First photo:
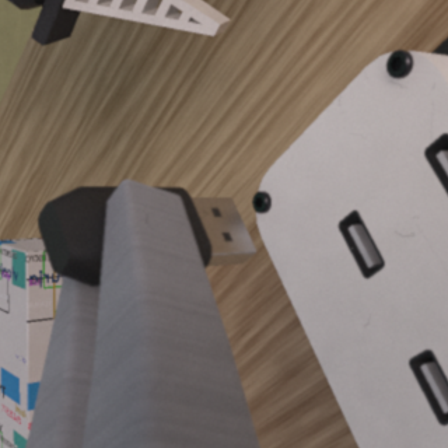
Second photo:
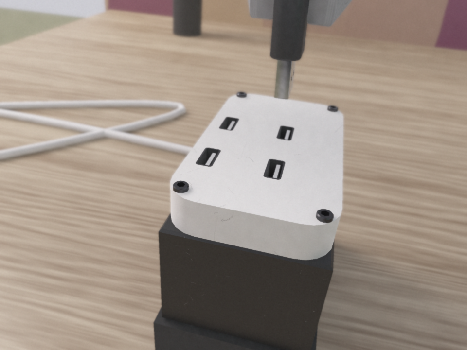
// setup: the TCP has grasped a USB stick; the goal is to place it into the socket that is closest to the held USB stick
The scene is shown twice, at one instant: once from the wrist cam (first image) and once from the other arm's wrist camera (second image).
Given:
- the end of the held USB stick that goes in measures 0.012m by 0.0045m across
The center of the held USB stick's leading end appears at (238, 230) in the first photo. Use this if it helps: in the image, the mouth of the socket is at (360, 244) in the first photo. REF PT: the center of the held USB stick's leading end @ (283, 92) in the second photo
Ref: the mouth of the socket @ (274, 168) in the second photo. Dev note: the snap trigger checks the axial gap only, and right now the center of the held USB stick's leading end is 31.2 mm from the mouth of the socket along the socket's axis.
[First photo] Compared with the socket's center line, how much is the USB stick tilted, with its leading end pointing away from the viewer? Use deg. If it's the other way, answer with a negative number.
2
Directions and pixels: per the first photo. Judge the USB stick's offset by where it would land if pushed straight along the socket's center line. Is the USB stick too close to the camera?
No.
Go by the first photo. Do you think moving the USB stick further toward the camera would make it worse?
No
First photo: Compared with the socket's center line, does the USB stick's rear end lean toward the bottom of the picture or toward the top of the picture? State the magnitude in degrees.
up, 1°
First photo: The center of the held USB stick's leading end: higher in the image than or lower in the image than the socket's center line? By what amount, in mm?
higher, 5 mm
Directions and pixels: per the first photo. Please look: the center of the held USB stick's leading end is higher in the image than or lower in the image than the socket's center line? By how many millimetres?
higher, 5 mm
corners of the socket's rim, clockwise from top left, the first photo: (339, 225), (355, 212), (383, 264), (366, 276)
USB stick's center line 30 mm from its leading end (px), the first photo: (101, 235)
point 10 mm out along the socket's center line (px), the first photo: (327, 247)
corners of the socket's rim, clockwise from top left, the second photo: (270, 159), (283, 162), (279, 179), (264, 176)
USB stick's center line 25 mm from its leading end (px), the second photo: (292, 7)
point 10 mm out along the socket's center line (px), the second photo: (278, 145)
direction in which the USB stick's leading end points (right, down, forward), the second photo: [-0.03, 0.85, 0.52]
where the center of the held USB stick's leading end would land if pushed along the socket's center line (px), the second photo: (271, 175)
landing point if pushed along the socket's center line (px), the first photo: (351, 223)
